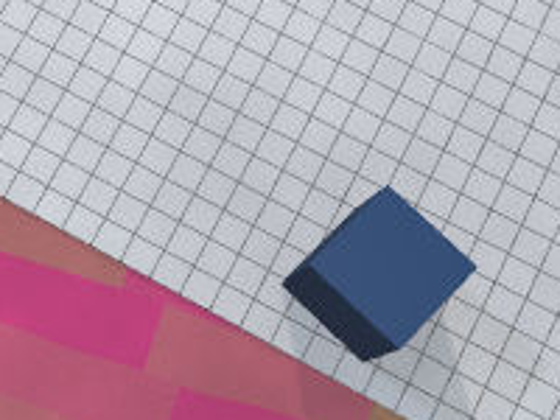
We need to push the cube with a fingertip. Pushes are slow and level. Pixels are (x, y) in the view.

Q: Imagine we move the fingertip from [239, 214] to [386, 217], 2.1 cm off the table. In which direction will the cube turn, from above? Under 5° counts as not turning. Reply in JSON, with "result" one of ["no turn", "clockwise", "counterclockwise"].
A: {"result": "clockwise"}
